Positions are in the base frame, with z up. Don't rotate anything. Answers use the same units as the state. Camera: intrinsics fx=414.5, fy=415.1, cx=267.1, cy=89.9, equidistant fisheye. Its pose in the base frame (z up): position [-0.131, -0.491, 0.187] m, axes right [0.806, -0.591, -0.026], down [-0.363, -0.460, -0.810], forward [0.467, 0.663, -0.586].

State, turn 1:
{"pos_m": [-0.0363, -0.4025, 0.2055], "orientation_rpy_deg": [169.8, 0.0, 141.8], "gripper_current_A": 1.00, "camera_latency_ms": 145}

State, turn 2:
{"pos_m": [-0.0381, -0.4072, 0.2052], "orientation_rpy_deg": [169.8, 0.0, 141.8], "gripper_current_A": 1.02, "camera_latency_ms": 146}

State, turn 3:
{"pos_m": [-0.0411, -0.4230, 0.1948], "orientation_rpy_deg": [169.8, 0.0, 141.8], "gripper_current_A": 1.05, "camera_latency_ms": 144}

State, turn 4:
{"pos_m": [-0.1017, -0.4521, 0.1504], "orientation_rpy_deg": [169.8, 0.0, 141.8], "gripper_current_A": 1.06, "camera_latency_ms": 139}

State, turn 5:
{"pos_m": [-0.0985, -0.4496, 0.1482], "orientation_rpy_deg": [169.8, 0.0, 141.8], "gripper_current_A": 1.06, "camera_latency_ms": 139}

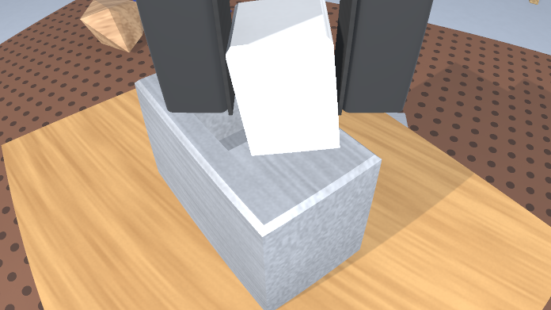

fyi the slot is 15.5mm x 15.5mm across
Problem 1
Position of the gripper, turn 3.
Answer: [-0.0411, -0.4230, 0.1948]
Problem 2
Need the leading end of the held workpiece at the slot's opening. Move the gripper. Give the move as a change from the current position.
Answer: [0.0004, 0.0202, -0.0116]
